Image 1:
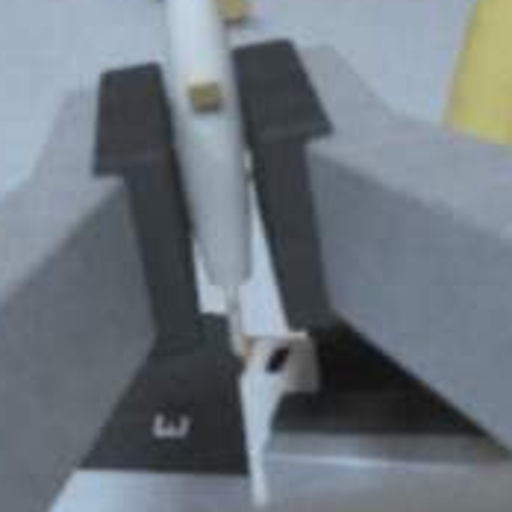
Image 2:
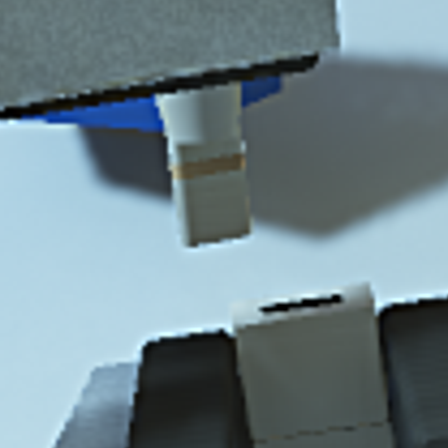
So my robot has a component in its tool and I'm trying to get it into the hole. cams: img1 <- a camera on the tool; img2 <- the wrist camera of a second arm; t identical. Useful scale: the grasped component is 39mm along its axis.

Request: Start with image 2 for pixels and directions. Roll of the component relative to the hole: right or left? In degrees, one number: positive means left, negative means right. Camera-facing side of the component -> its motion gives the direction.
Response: -19
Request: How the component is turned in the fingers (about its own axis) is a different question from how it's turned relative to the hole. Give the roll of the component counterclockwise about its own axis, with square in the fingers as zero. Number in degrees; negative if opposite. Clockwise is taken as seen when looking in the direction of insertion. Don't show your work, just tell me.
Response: 0
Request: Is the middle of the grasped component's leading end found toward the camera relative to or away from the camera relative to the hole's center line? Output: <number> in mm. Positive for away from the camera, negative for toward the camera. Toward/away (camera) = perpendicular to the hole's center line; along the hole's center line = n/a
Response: 2.6
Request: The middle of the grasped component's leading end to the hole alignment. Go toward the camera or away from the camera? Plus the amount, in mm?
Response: Toward, 2.6 mm
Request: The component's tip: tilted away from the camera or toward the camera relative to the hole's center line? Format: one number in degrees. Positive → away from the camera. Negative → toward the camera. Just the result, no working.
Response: -2
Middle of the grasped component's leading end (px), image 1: (238, 343)
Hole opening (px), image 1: (277, 360)
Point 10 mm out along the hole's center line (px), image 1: (268, 276)
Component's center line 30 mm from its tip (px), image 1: (200, 67)
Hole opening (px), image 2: (301, 304)
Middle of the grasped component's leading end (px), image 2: (217, 240)
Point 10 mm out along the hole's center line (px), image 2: (281, 166)
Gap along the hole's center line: 4.8 mm
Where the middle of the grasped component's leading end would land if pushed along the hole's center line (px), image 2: (227, 304)
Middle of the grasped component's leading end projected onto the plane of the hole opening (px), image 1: (243, 383)
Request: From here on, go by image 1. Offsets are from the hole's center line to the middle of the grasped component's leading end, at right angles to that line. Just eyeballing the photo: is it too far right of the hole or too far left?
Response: It's too far left.
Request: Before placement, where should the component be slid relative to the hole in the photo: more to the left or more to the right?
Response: It should be slid more to the right.
